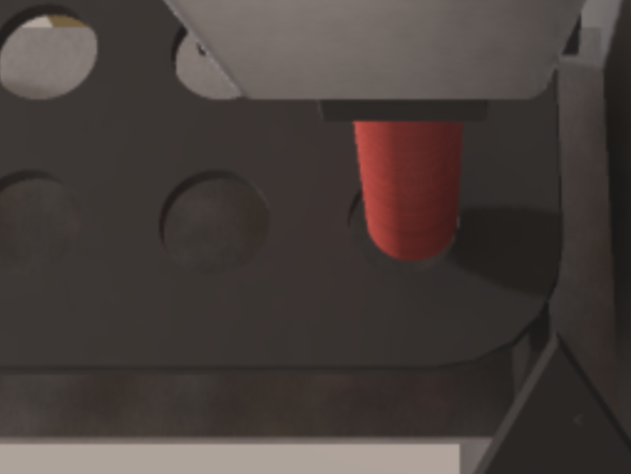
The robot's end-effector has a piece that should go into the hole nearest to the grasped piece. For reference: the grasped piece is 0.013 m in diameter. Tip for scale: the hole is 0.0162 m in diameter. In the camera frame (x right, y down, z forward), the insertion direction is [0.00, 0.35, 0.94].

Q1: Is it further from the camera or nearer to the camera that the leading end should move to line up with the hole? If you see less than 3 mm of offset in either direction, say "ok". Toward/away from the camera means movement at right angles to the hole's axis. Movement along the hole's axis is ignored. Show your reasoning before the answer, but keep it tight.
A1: Leading end at [412, 220], hole at [403, 221]
Gap along the axis ≈ 2.1 mm
Pushed straight in, it lands at [412, 225]
Its miss has a component of 4.1 px nearer to the camera
Scale that way ≈ 6.48 px/mm
Offset = 4.1 / 6.48 = 0.6 mm
Final answer: ok
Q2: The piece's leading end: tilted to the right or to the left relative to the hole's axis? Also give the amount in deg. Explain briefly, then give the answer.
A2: Leading end at [412, 220]
30 mm back along its center line: [409, 142]
If it were straight, that would be at [410, 142]
The difference has a component of 0.2 px to the left
At about 8.04 px/mm, that's 0.2 / 8.04 = 0.0 mm
Its tail end leans asin(0.0 / 30) = 0° that way
Final answer: 0 degrees
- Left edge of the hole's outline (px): [347, 223]
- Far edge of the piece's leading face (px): [411, 187]
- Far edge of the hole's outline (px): [400, 170]
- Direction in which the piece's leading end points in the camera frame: [0.00, 0.35, 0.94]
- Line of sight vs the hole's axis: 19 degrees
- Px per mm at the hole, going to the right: 6.8
